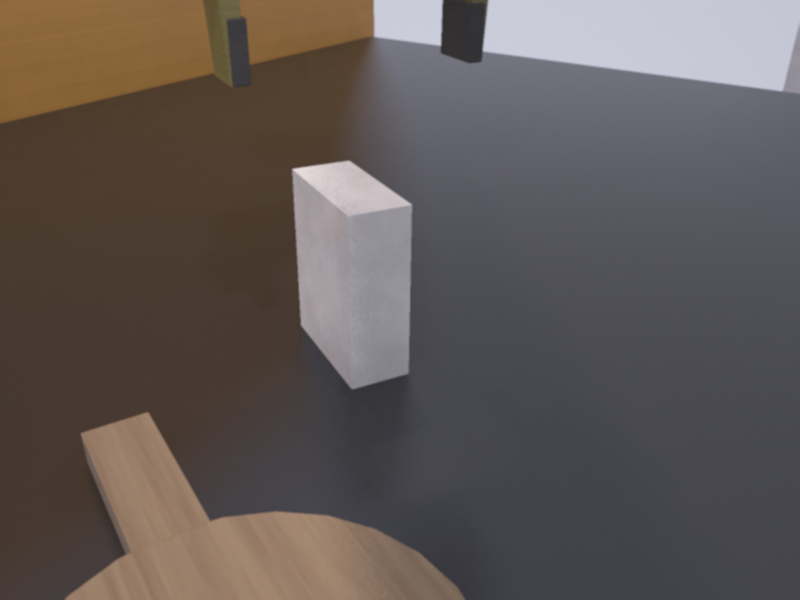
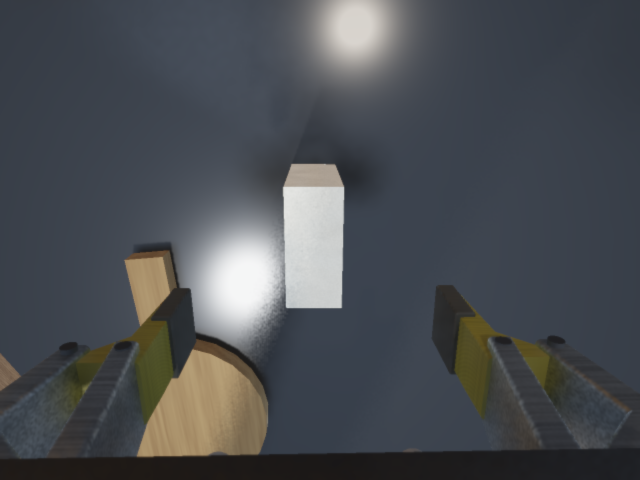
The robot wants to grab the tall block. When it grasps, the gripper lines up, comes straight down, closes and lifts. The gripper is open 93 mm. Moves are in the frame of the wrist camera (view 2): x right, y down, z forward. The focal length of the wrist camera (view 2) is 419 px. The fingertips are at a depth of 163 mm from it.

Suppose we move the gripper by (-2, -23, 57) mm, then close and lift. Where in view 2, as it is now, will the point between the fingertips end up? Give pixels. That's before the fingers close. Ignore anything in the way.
(312, 251)

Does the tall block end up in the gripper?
Yes

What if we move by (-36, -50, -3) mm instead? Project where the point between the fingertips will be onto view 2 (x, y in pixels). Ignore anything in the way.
(220, 184)

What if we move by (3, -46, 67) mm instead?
(320, 209)

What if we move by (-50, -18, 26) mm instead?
(203, 263)

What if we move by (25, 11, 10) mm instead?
(374, 336)

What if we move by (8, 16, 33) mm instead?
(332, 335)

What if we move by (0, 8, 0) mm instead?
(314, 335)

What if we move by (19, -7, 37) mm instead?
(354, 286)

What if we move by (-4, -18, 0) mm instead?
(303, 266)
